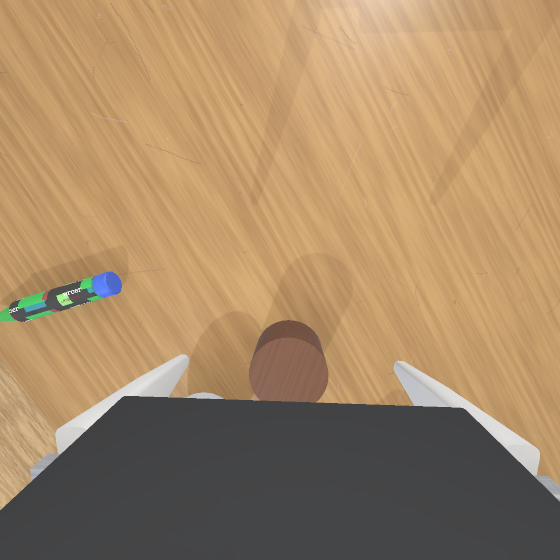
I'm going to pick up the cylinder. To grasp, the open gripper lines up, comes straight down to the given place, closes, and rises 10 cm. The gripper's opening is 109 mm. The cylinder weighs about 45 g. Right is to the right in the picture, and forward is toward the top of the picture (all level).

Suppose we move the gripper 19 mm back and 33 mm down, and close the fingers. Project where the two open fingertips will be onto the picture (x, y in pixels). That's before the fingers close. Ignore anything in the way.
(209, 364) and (372, 369)

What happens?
It's held firmly, and lifts cleanly.
